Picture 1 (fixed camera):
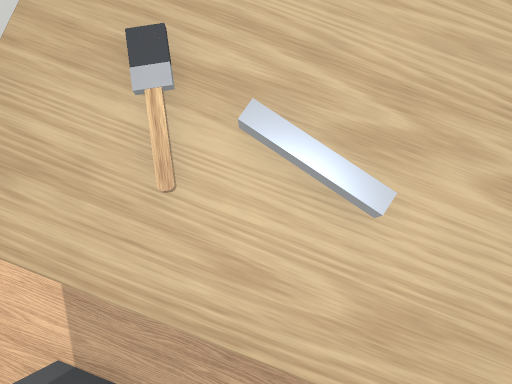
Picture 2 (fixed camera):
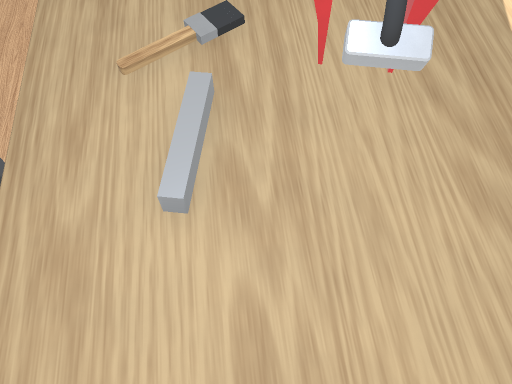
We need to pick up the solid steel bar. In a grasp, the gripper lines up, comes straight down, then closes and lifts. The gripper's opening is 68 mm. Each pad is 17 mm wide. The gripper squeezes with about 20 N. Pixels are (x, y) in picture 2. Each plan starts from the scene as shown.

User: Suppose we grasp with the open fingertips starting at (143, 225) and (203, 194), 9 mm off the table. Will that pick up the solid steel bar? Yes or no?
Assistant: No

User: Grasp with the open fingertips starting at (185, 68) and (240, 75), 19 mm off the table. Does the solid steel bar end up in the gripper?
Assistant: No.

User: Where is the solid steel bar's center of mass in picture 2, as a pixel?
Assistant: (189, 138)

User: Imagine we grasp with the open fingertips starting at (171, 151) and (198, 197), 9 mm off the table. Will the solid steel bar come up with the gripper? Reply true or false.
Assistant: false

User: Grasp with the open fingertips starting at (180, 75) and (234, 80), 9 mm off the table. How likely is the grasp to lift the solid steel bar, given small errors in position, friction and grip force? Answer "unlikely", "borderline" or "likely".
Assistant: unlikely

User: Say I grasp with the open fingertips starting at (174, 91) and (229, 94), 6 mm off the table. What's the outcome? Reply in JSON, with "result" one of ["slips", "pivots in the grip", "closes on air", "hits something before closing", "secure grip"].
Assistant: {"result": "pivots in the grip"}
